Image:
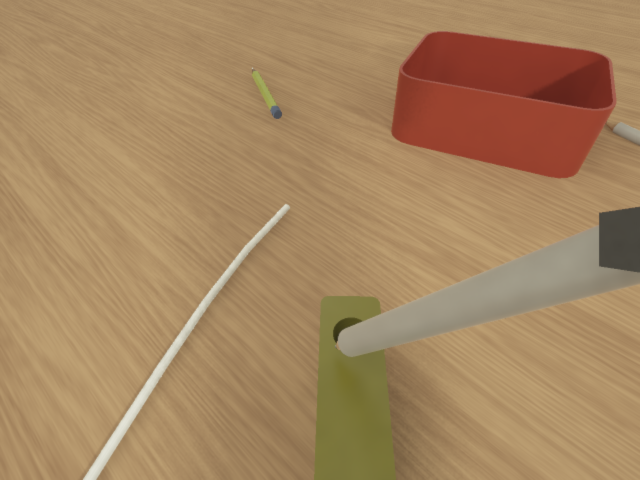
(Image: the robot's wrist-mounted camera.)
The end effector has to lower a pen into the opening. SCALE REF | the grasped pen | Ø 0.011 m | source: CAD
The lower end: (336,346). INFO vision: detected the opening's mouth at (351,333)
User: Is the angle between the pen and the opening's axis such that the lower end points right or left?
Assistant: left
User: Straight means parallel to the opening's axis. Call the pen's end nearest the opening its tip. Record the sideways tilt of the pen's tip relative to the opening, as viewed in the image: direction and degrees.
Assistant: Left, 24.3°
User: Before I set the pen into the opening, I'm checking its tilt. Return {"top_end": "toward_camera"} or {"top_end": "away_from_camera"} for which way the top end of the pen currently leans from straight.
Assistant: {"top_end": "toward_camera"}
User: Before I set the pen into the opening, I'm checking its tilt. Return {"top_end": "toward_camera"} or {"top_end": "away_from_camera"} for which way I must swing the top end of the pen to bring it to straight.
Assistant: {"top_end": "away_from_camera"}
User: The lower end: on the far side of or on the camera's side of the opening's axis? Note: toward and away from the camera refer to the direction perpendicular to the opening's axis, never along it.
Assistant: camera's side
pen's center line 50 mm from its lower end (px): (401,325)
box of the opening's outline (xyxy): [332, 317, 370, 351]
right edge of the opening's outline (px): (370,335)
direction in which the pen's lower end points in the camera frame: [-0.37, 0.37, 0.85]
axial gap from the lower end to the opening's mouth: 5 mm
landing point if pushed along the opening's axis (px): (336,352)
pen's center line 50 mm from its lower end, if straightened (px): (338,270)
